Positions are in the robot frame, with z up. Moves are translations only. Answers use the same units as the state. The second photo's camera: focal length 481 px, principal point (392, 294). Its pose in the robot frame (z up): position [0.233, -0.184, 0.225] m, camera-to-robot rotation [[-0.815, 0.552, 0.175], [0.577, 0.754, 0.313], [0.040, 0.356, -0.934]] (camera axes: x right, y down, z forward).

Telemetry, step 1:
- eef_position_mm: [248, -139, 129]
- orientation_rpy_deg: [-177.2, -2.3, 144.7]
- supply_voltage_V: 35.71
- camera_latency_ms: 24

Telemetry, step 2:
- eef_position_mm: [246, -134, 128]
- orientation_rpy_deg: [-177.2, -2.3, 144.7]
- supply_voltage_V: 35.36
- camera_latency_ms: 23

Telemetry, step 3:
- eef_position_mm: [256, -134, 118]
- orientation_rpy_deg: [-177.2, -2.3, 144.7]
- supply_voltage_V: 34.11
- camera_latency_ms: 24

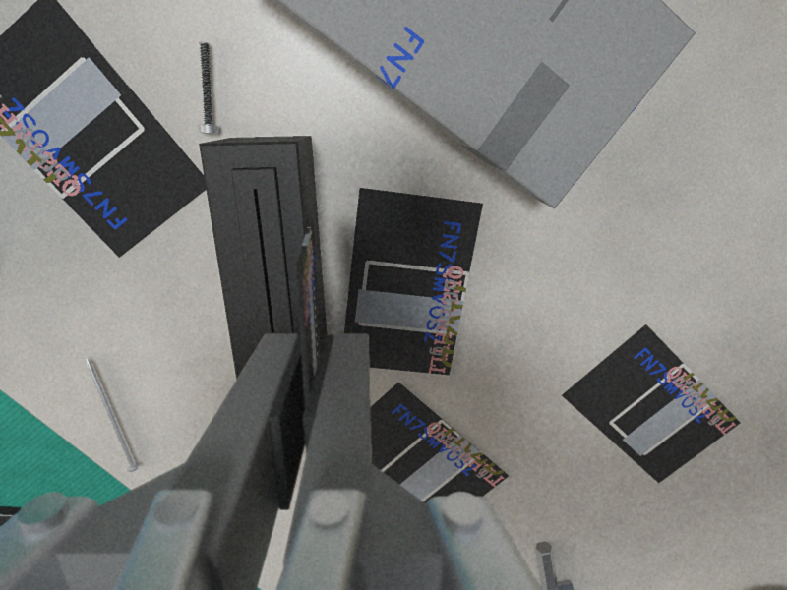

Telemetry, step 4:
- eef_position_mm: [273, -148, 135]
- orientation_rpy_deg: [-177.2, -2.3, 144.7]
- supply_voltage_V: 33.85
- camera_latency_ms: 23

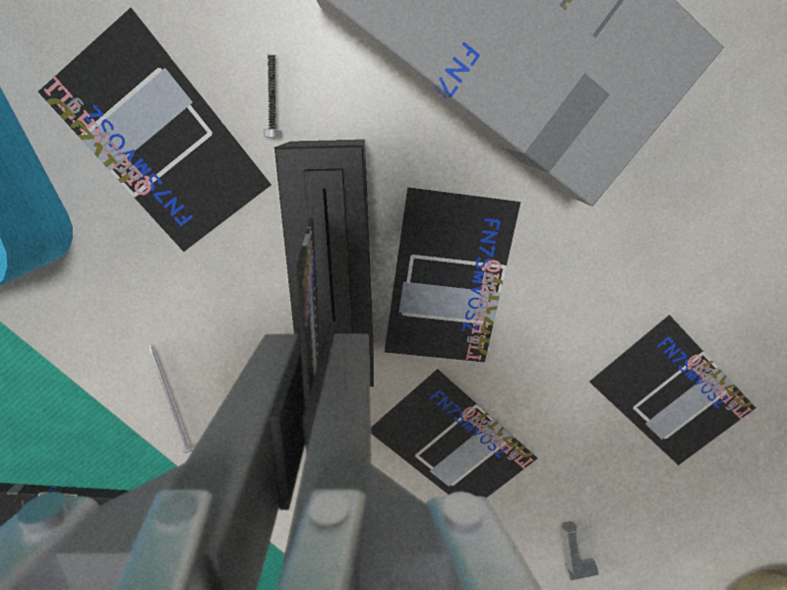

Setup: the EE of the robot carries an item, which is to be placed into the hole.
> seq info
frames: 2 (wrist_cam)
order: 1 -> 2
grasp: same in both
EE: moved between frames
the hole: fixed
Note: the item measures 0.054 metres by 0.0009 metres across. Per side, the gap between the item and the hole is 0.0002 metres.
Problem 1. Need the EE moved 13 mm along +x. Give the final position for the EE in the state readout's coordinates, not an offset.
[286, -148, 135]

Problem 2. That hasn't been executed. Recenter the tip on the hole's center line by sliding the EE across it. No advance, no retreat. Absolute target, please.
[268, -151, 135]

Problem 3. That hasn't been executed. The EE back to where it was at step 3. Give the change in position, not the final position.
[-17, 14, -17]
